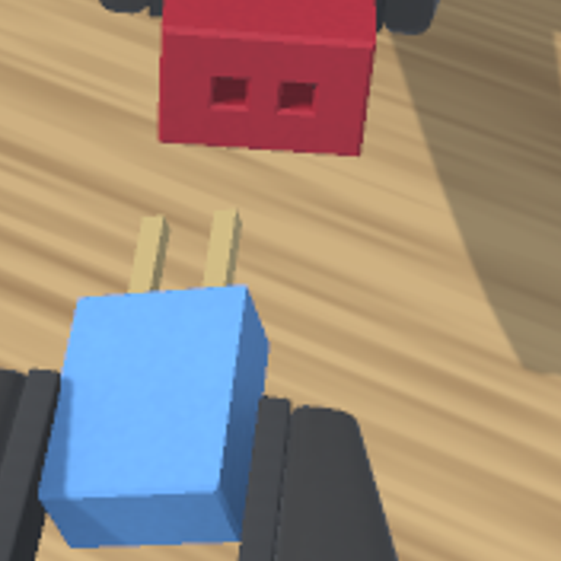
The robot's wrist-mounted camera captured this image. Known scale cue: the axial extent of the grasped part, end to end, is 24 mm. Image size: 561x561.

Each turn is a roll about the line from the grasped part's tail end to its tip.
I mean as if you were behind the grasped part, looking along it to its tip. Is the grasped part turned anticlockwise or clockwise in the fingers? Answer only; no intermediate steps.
Anticlockwise

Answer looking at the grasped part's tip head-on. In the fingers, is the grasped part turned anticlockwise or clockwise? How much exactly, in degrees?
Clockwise, 17°

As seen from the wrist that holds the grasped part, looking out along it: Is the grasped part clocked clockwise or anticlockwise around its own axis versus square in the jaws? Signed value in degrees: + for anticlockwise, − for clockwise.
+17
